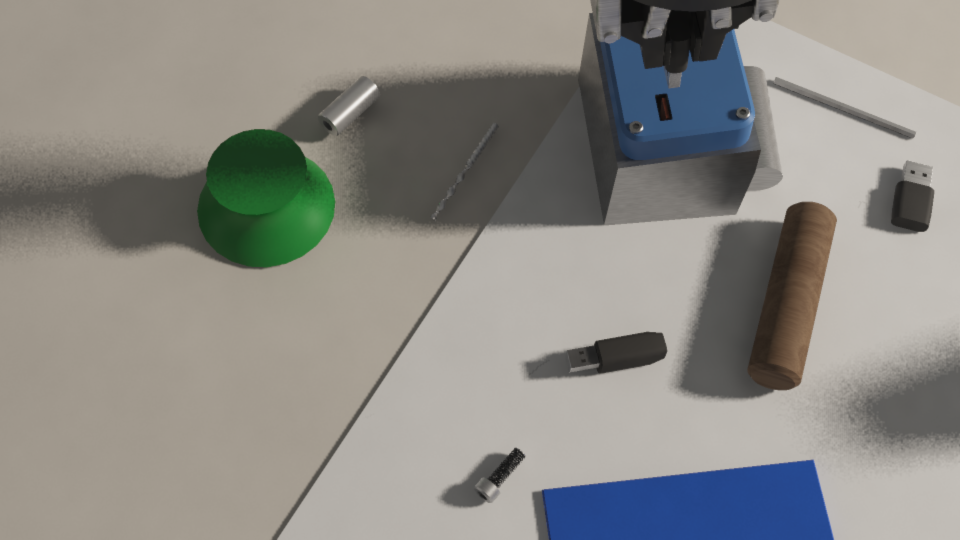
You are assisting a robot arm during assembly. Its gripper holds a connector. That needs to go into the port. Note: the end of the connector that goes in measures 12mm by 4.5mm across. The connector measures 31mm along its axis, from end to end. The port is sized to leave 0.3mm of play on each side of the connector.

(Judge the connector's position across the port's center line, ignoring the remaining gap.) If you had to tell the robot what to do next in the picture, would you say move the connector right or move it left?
I'd say move it left.
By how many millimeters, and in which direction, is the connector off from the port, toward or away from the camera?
1.7 mm away from the camera
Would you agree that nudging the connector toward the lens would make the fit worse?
No
